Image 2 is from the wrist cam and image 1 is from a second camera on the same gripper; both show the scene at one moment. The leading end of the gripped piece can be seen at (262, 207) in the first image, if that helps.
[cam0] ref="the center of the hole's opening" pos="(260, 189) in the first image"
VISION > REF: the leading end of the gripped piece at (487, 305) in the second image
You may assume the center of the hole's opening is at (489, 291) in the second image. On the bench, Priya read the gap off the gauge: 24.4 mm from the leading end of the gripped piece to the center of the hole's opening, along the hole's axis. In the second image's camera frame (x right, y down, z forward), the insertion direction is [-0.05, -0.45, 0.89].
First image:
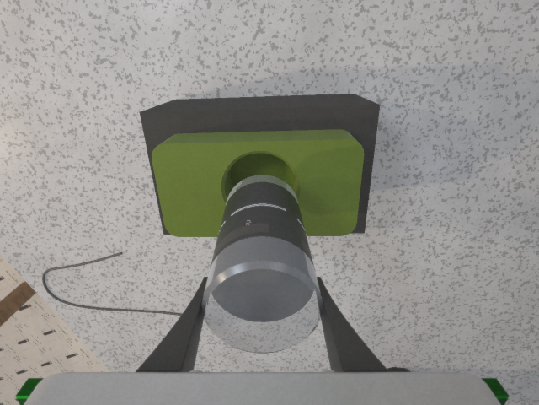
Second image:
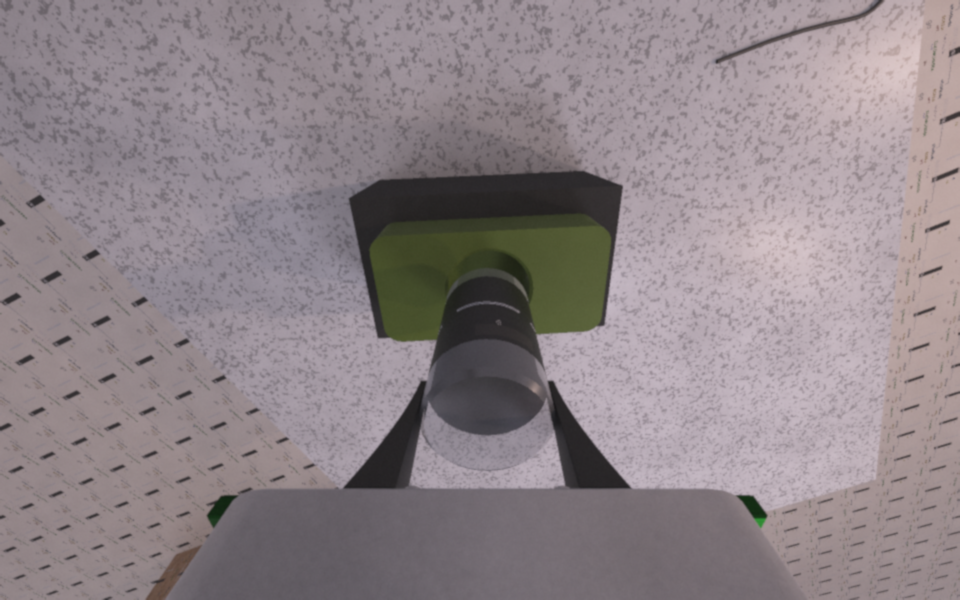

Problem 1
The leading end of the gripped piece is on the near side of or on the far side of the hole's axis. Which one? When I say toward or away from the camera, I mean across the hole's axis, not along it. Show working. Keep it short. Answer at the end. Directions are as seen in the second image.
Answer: The second image: leading end at (487, 305), hole at (489, 291)
The first image: leading end at (262, 207), hole at (260, 189)
Let g be the gap along the axis, d the offset away from the second image's camera, and s the offset to the right in the second image
s ≈ -2.2 mm
In the second image it looks 7.7 mm out along the axis: 0.42 g + 0.91 d + 0.01 s = 7.7
In the first image it looks 11.2 mm out along the axis: 0.38 g - 0.9 d + 0.22 s = 11.2
Solving: g = 24.3 mm, d = -2.7 mm
Answer: Near side
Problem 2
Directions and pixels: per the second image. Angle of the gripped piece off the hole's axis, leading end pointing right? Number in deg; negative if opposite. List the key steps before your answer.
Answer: Leading end at (487, 305)
50 mm back along its center line: (487, 355)
If it were straight, that would be at (492, 356)
The difference has a component of 5.3 px left
At about 2.29 px/mm, that's 5.3 / 2.29 = 2.3 mm
Its back end leans asin(2.3 / 50) = 3° that way, so its leading end points right
Answer: 3
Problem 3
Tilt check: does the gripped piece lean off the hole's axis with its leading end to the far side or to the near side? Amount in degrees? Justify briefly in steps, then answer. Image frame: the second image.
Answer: If it were straight, the gripped piece would be seen about 27° from end-on
It's seen about 26° from end-on
Its back end leans 27 - 26 = 1° to the near side, so its leading end points to the far side
Answer: Far side, 1°
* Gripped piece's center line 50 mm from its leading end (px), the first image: (262, 252)
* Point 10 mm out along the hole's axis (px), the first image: (259, 195)
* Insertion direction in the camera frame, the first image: [0.05, -0.43, 0.90]
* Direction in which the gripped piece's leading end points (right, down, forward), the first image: [0.00, -0.44, 0.90]
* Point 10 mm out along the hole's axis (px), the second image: (490, 297)
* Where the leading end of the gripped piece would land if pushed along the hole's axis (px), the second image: (485, 287)
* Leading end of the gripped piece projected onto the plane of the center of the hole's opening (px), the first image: (263, 193)
